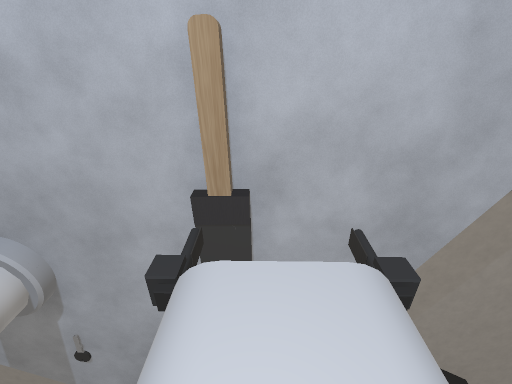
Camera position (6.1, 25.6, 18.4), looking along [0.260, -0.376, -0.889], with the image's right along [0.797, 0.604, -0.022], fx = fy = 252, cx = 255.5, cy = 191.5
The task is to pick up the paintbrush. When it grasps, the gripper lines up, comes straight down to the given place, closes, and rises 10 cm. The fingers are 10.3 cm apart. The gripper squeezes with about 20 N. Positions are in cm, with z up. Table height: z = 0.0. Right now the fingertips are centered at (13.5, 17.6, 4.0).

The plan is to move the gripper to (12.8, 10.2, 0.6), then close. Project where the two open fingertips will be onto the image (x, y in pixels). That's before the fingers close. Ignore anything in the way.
(162, 259) and (273, 260)

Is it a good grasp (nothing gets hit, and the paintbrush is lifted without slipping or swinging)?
Yes

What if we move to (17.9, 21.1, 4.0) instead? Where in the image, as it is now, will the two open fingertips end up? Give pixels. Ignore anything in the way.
(283, 233) and (432, 235)

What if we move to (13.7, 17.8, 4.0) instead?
(207, 234) and (354, 236)

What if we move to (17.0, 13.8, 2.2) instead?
(218, 271) and (338, 272)

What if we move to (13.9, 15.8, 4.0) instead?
(194, 252) and (334, 254)
